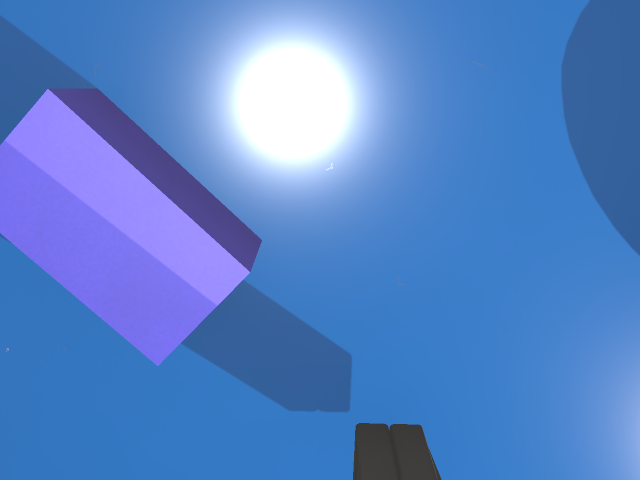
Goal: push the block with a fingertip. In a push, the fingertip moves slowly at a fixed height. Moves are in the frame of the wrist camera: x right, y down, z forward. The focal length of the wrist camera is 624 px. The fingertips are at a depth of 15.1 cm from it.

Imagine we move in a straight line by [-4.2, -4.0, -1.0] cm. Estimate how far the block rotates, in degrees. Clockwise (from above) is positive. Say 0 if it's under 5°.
0
